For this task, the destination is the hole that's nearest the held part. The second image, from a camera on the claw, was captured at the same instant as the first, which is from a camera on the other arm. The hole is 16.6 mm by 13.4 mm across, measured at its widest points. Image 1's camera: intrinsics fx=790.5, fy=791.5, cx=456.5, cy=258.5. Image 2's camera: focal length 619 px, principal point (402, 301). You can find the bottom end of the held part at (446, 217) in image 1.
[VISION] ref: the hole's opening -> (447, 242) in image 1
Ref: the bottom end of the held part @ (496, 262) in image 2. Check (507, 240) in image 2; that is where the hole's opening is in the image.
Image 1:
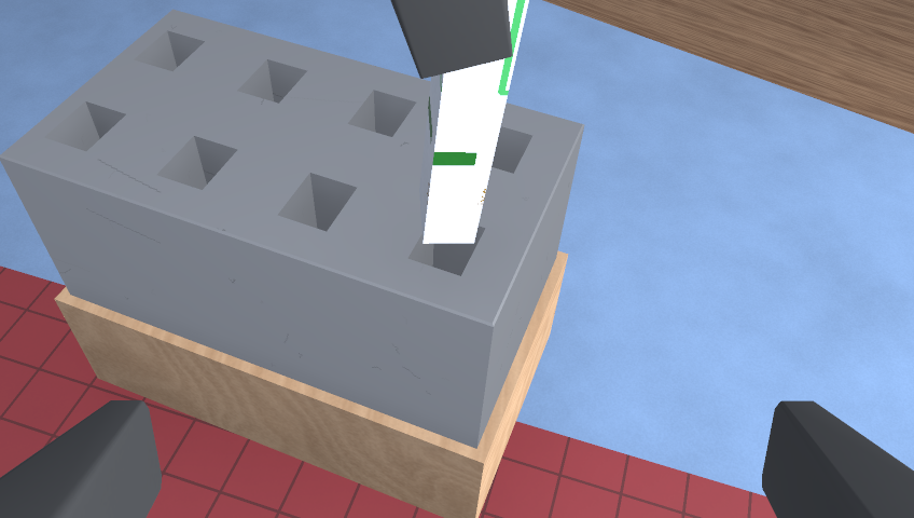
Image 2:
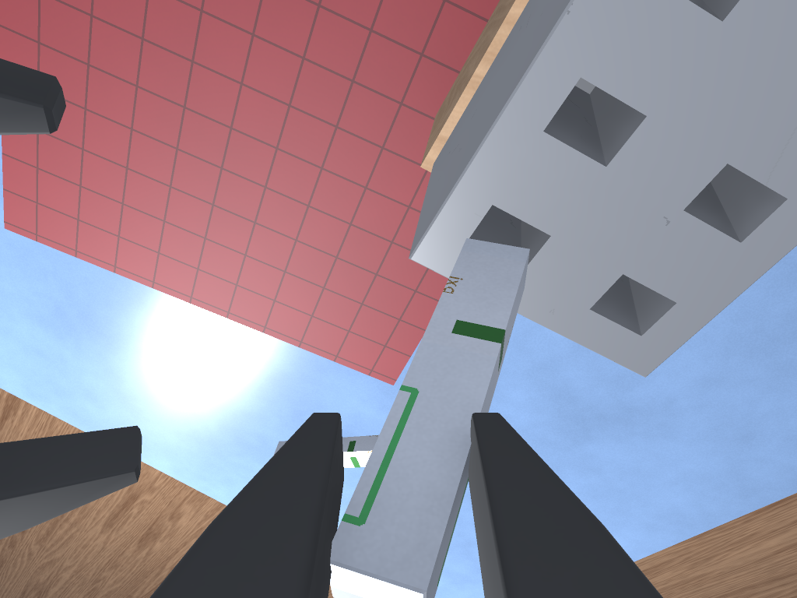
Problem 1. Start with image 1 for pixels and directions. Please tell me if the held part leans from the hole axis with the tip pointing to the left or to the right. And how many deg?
Left, 4°
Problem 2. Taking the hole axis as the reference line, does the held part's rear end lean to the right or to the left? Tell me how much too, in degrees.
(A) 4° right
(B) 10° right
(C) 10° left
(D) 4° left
A
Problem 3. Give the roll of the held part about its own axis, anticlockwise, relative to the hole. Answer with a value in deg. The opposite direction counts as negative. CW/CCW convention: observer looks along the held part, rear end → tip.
27
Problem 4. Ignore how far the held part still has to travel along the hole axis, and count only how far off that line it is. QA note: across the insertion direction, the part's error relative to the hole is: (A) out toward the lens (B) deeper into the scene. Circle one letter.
A
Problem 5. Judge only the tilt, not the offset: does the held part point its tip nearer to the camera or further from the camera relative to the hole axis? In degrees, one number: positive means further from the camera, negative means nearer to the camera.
9
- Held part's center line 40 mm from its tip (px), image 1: (466, 93)
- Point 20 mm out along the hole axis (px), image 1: (450, 182)
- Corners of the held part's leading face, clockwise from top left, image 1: (419, 190), (468, 190), (474, 244), (422, 244)
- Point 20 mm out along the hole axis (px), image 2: (504, 288)
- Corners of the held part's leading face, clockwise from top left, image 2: (467, 237), (530, 248), (524, 287), (464, 276)
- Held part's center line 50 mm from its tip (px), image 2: (437, 425)
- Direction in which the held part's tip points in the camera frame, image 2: [0.32, -0.62, 0.72]
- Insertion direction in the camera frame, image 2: [0.15, -0.61, 0.78]
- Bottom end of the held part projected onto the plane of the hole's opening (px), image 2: (497, 236)
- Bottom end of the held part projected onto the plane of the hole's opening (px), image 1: (444, 250)
